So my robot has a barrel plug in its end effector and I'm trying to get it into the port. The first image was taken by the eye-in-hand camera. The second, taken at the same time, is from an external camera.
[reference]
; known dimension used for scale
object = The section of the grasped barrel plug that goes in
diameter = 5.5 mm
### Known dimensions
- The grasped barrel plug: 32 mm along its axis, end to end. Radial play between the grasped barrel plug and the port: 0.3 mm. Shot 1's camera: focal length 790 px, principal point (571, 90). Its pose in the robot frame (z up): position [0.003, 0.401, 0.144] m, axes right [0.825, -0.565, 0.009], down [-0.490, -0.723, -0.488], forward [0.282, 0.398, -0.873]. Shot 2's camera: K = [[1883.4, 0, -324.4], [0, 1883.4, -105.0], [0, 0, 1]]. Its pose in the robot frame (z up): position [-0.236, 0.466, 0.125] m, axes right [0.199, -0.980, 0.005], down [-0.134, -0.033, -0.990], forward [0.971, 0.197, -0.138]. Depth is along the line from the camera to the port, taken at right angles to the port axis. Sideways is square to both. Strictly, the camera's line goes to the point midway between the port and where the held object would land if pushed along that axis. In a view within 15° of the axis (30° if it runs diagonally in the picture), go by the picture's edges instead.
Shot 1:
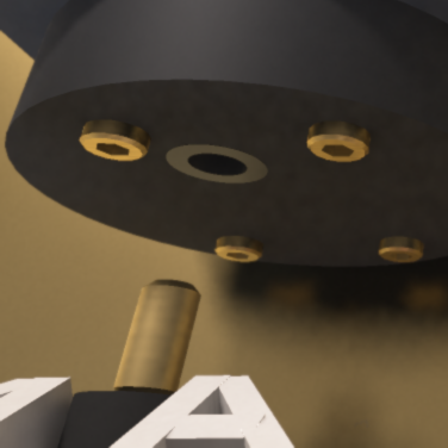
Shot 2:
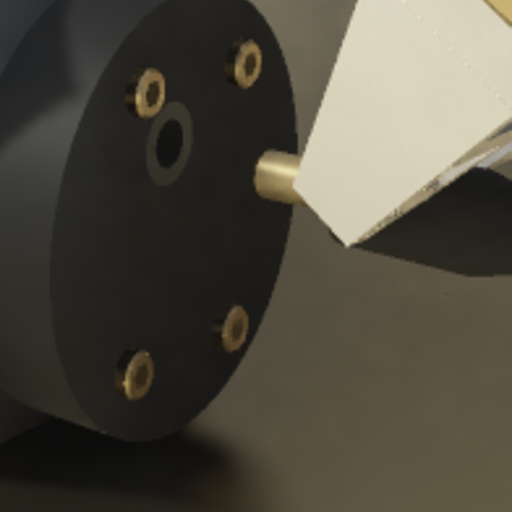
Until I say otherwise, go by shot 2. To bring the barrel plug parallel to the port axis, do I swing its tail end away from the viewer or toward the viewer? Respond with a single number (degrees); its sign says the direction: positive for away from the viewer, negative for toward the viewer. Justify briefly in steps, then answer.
Tip at (261, 172)
20 mm back along its center line: (430, 211)
If it were straight, that would be at (432, 210)
The difference has a component of 1.3 px toward the viewer
At about 3.88 px/mm, that's 1.3 / 3.88 = 0.3 mm
Its tail end leans asin(0.3 / 20) = 1° that way, so its tip points away from the viewer
Answer: 1
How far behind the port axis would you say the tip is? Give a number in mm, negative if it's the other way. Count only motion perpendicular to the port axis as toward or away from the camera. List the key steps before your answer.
Shot 2: tip at (261, 172), port at (169, 143)
Shot 1: tip at (174, 284), port at (217, 164)
Let g be the gap along the axis, d the offset away from shot 2's camera, and s the offset downward in shot 2
s ≈ 0.9 mm
In shot 2 it looks 10.6 mm out along the axis: 0.87 g + 0.5 d = 10.6
In shot 1 it looks -1.4 mm across the axis (right is positive): 0.99 d + 0.14 s = -1.4
Solving: g = 13.1 mm, d = -1.5 mm
Answer: -1.5
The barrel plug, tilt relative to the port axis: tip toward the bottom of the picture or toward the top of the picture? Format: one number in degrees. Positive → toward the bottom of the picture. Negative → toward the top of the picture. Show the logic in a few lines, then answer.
Tip at (261, 172)
20 mm back along its center line: (430, 211)
If it were straight, that would be at (432, 210)
The difference has a component of 0.9 px toward the bottom of the picture
At about 9.36 px/mm, that's 0.9 / 9.36 = 0.1 mm
Its tail end leans asin(0.1 / 20) = 0° that way
Answer: 0
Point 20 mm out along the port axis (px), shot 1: (172, 355)
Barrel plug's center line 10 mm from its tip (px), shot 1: (146, 389)
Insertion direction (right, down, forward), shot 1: [0.00, -0.87, 0.49]
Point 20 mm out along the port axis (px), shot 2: (325, 178)
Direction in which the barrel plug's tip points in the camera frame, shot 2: [-0.68, -0.10, 0.72]
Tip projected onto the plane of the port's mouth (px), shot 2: (161, 149)
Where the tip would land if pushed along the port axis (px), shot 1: (203, 165)
